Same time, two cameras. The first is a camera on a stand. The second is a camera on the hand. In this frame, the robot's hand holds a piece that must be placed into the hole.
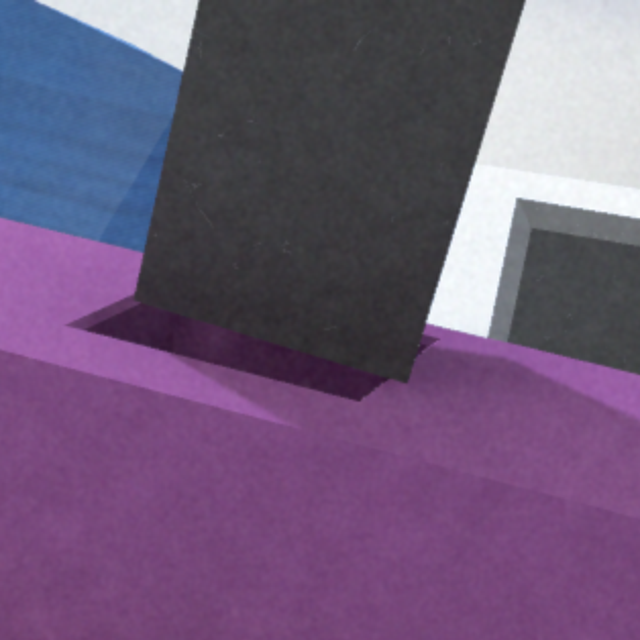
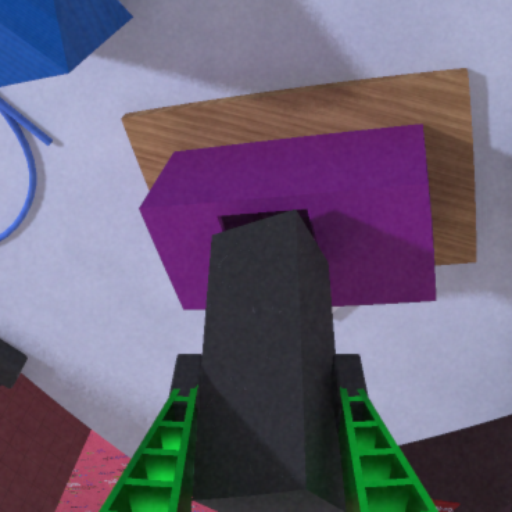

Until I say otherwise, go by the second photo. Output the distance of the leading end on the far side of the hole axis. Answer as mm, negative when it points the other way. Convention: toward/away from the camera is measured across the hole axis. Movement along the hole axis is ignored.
-5

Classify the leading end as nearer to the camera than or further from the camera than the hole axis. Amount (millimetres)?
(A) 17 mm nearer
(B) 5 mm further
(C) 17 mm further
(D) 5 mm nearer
D

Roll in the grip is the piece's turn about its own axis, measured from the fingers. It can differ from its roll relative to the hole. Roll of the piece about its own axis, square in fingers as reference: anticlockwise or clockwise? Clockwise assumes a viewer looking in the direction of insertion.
anticlockwise

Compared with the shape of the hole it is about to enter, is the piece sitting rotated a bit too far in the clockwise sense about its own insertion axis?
No

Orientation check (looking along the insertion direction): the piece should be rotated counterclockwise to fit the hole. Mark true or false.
False

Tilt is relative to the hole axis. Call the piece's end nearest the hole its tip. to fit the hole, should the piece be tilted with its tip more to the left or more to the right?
right

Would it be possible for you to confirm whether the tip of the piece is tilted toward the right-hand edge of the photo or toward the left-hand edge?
It is tilted toward the left-hand edge.

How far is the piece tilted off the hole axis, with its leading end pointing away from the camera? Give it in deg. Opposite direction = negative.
-7

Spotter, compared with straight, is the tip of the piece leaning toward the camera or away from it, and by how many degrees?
Toward the camera, 7°
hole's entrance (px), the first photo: (261, 332)
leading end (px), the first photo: (297, 281)
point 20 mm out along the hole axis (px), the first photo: (288, 169)
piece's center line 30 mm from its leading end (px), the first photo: (357, 53)
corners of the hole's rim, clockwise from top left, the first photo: (75, 325), (182, 276), (431, 338), (353, 397)
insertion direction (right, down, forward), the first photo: [-0.16, 0.93, 0.32]
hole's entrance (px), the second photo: (272, 249)
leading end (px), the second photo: (271, 249)
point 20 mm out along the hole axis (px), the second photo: (262, 284)
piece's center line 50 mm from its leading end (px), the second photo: (272, 368)
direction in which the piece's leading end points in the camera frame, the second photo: [0.00, -0.70, 0.72]
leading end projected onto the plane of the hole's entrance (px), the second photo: (274, 239)
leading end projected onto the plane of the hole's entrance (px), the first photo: (288, 328)

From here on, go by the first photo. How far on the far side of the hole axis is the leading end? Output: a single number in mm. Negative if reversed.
4

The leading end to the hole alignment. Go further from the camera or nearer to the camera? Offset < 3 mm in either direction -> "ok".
nearer
